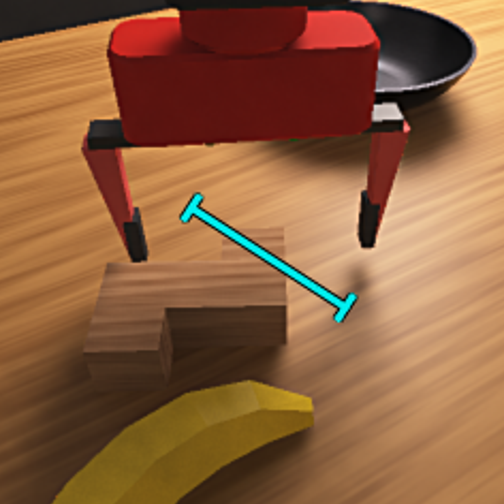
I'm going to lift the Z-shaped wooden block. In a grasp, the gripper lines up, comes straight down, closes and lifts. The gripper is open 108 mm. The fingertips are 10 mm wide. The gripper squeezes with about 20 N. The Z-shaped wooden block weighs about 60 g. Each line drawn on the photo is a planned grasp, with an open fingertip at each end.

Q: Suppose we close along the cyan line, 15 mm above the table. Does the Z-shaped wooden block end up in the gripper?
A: No.
